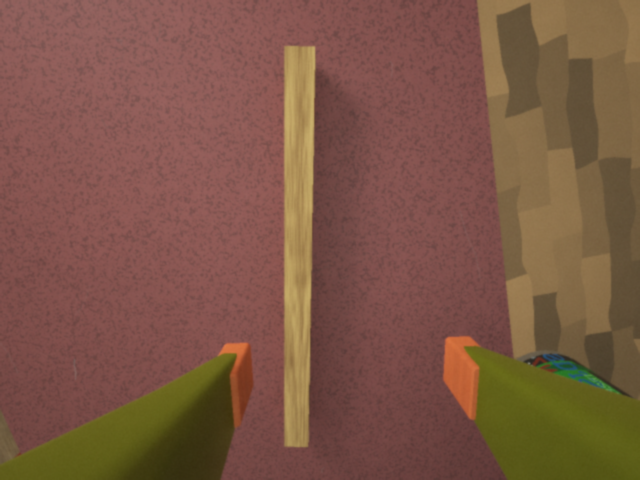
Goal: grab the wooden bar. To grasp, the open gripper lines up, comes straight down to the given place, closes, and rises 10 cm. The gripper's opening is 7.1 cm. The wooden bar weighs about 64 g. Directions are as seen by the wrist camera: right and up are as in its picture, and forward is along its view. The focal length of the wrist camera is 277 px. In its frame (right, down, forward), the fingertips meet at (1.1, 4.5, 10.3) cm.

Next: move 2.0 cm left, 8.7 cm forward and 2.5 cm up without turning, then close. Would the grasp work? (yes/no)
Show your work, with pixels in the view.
Open fingertips: (254, 271) and (358, 268)
Their height above the table: 1.3 cm
Way in: clear.
The fingers overlap it by 1.0 cm from their tips.
Width at the pads: 1.7 cm
Once gripped, the pads press on it head-on.
Weight: about 64 g
Center of mass: (299, 266), 0.2 cm horizontally from the middle of where it's gripped
The pads can hold that.
Answer: yes

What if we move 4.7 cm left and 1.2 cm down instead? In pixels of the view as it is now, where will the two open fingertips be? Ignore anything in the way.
(124, 396) and (316, 390)

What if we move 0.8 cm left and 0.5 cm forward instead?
(234, 359) and (416, 353)

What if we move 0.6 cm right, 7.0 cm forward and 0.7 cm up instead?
(289, 303) and (403, 300)

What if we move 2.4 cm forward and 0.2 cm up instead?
(265, 337) and (420, 332)

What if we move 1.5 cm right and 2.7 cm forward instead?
(297, 340) and (449, 335)
